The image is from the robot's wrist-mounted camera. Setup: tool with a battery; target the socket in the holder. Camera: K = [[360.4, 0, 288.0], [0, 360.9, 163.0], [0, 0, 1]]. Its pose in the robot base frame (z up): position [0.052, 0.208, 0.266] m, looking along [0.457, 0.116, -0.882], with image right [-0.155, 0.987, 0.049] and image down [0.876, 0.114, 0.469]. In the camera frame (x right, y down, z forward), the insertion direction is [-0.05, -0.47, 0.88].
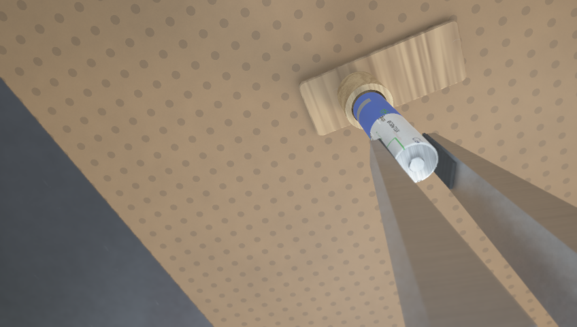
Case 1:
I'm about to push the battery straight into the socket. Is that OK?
Yes. It's lined up and straight, so push it straight in.

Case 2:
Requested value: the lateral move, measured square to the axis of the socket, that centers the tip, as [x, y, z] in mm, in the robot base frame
[0.1, 0.5, 0.0]

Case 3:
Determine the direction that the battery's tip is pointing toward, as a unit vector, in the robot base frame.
[0.00, -0.03, -1.00]

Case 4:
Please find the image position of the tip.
(369, 108)

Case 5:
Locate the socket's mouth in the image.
(369, 107)

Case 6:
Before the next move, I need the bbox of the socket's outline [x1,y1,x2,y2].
[351, 89, 387, 124]

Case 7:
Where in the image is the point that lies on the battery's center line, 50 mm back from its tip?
(402, 147)

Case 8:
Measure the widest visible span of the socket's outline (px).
37 px

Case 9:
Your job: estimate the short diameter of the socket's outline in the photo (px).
32 px

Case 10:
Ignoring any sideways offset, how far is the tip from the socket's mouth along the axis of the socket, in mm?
2 mm

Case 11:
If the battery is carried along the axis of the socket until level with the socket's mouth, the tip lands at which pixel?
(368, 106)

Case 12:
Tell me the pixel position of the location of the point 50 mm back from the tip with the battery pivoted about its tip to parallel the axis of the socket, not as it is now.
(398, 147)
